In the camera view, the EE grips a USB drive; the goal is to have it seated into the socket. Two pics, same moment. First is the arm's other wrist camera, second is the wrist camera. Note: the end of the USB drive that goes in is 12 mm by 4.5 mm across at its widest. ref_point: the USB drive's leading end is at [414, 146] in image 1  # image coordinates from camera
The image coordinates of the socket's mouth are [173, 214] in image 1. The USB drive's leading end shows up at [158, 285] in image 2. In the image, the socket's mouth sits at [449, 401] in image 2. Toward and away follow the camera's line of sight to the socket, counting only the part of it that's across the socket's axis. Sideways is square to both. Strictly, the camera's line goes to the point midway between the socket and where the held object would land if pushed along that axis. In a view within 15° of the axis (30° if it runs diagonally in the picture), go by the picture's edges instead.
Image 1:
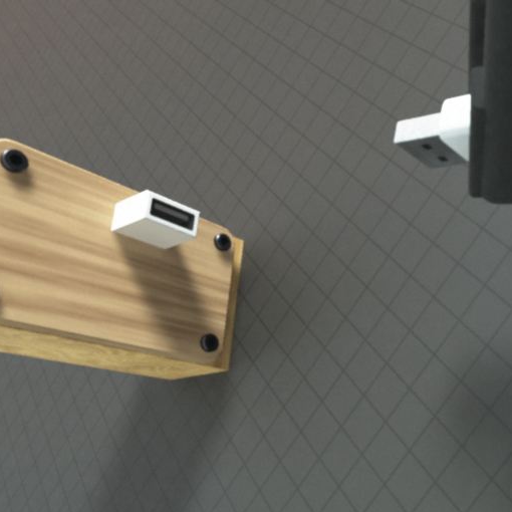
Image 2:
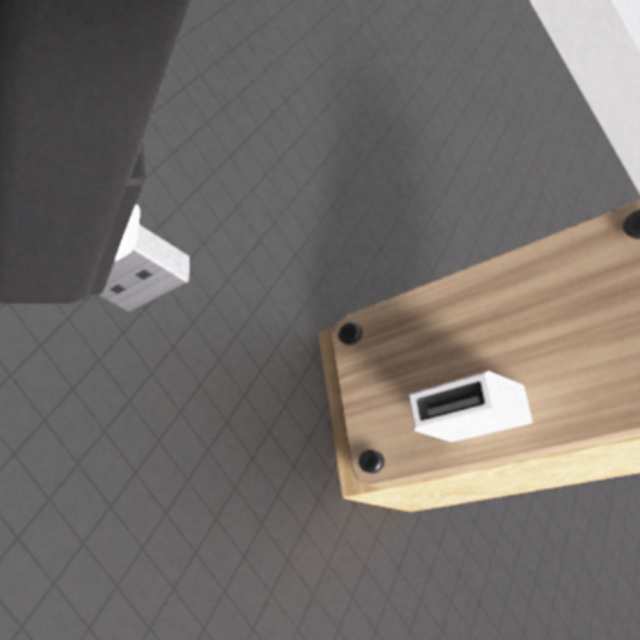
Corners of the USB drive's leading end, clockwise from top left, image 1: [396, 121], [433, 149], [429, 169], [392, 142]
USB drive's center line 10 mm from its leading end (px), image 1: [454, 139]
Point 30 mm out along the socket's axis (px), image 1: [248, 185]
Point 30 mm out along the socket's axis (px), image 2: [361, 370]
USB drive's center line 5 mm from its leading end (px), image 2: [135, 271]
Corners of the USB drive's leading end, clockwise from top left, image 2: [131, 288], [190, 256], [189, 282], [129, 313]
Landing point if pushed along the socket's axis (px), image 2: [433, 384]
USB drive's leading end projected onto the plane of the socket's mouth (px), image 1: [178, 232]
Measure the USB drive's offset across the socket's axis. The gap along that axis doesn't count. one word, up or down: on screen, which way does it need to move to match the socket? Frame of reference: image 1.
up
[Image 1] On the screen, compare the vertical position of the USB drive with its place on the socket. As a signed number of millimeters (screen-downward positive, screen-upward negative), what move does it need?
-5 mm
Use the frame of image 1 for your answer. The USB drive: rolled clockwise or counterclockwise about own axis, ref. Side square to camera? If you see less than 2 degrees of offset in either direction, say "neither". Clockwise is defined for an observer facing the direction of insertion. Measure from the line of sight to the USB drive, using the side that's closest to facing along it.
Clockwise
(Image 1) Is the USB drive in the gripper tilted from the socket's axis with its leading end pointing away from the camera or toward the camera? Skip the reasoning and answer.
Away
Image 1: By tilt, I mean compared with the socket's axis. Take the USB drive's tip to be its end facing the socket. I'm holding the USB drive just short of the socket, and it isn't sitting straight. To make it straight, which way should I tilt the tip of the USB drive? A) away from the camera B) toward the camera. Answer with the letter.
B
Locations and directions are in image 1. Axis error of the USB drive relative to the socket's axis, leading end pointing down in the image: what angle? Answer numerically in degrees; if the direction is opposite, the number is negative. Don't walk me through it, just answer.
-8
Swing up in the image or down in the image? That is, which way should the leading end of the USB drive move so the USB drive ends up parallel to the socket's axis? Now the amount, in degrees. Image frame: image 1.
Down, 8 degrees
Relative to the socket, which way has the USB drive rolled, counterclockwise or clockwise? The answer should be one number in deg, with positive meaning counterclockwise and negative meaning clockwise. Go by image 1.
0
